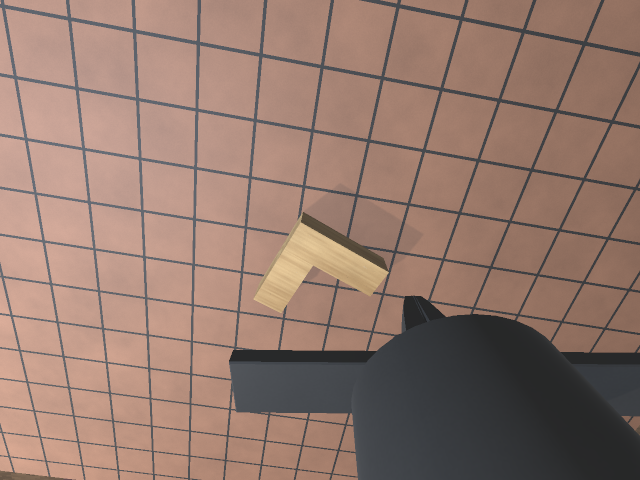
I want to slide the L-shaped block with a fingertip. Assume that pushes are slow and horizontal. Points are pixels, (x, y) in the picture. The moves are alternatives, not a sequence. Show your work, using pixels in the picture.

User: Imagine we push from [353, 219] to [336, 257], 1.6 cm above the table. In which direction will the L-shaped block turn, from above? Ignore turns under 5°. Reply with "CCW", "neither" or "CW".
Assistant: Center of mass: [315, 262]
Looking along the push, its line passes 1.6 cm left of the center of mass.
Pushing on the left turns it clockwise.
Answer: CW

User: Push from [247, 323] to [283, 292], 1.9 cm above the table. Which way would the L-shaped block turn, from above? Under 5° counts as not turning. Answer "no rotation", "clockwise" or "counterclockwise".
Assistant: Center of mass: [315, 262]
The line of the push goes through the center of mass.
That leaves almost no lever to turn it.
Answer: no rotation

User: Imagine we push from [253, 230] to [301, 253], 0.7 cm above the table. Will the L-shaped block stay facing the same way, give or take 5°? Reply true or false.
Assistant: Center of mass: [315, 262]
Looking along the push, its line passes 0.1 cm right of the center of mass.
That leaves almost no lever to turn it.
Answer: true
